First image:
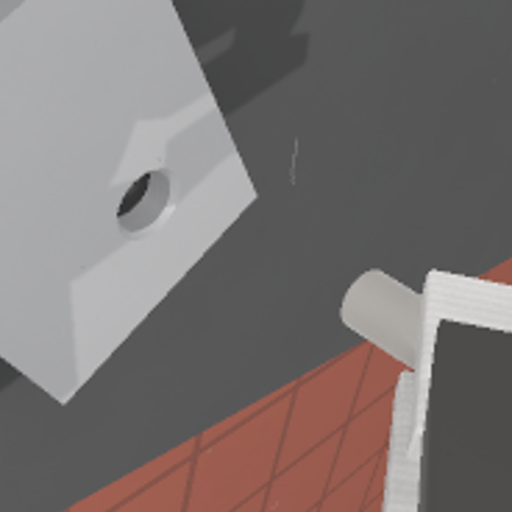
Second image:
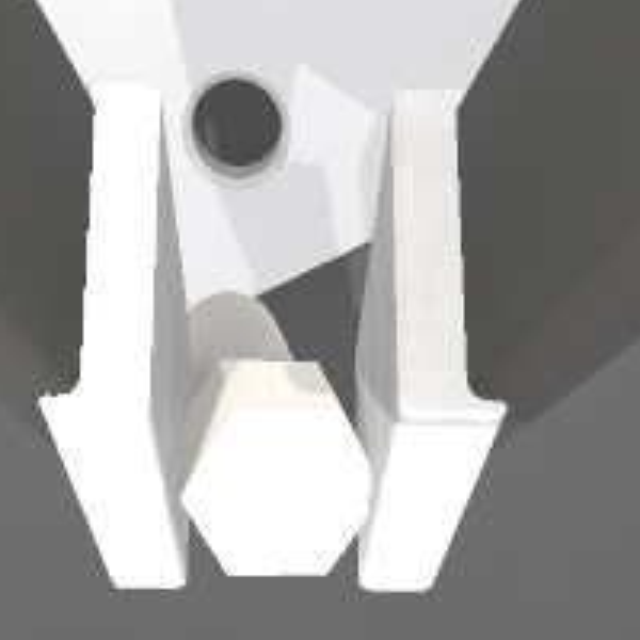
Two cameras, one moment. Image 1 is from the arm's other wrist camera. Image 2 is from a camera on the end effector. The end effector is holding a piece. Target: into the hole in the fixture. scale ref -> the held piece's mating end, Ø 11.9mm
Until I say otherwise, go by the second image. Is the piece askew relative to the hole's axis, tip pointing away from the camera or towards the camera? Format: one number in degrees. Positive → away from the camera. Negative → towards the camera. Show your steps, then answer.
Tip at [229, 343]
30 mm back along its center line: [265, 447]
If it were straight, that would be at [218, 484]
The difference has a component of 38.6 px towards the camera
At about 9.04 px/mm, that's 38.6 / 9.04 = 4.3 mm
Its back end leans asin(4.3 / 30) = 8° that way, so its tip points away from the camera
Final answer: 8
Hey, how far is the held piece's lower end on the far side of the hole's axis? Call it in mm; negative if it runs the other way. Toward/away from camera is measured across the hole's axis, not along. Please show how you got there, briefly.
The second image: tip at [229, 343], hole at [236, 132]
The first image: tip at [364, 298], hole at [149, 204]
Let g be the gap along the axis, d the offset away from the second image's camera, and s the offset to the right in the second image
s ≈ 1.2 mm
In the second image it looks 21.8 mm out along the axis: 0.28 g + 0.96 d - 0.01 s = 21.8
In the first image it looks 39.6 mm out along the axis: 0.82 g + 0.42 d - 0.39 s = 39.6
Solving: g = 43.8 mm, d = 10.0 mm
Final answer: 10.0
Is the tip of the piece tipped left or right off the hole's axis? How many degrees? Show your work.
Tip at [229, 343]
30 mm back along its center line: [265, 447]
If it were straight, that would be at [218, 484]
The difference has a component of 43.5 px right
At about 10.41 px/mm, that's 43.5 / 10.41 = 4.2 mm
Its back end leans asin(4.2 / 30) = 8° that way, so its tip points left
Final answer: left, 8 degrees
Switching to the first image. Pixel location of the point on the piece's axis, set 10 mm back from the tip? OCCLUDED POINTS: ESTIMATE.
[403, 323]
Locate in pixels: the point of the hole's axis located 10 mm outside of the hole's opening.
[188, 231]
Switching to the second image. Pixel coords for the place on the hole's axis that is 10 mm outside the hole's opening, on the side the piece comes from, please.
[234, 156]
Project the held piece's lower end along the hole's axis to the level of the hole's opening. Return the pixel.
[238, 207]
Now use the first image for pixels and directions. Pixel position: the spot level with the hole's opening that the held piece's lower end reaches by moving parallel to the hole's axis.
[188, 183]
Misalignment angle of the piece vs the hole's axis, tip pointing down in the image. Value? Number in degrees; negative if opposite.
1
